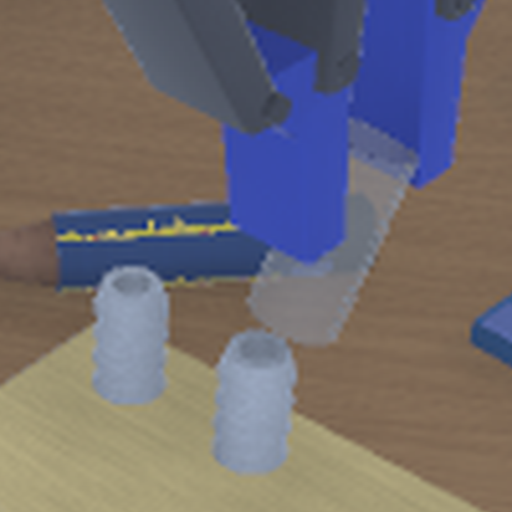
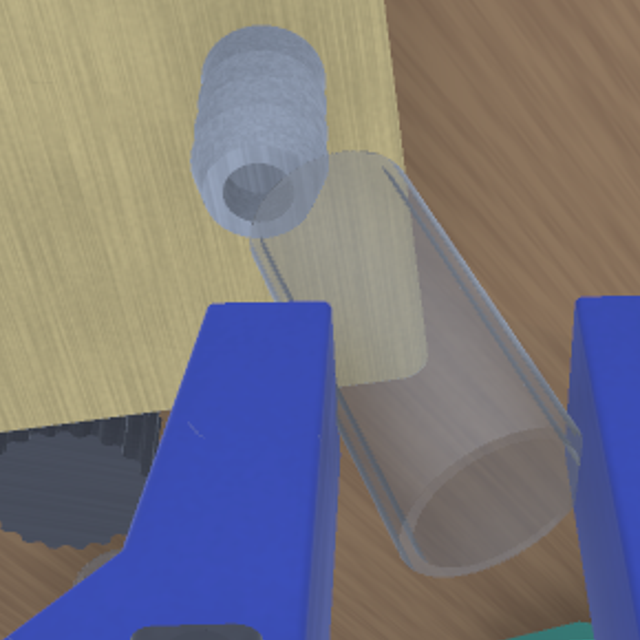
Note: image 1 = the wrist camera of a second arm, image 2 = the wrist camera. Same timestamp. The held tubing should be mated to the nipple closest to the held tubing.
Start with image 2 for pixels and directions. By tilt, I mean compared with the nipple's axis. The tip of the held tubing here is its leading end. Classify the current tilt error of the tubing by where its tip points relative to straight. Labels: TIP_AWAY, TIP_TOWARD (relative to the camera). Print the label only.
TIP_TOWARD
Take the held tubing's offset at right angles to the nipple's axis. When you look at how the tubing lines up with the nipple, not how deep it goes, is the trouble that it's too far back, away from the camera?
Yes
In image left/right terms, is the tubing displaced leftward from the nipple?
No
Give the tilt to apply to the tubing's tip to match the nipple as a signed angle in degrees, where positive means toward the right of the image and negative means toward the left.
+20°
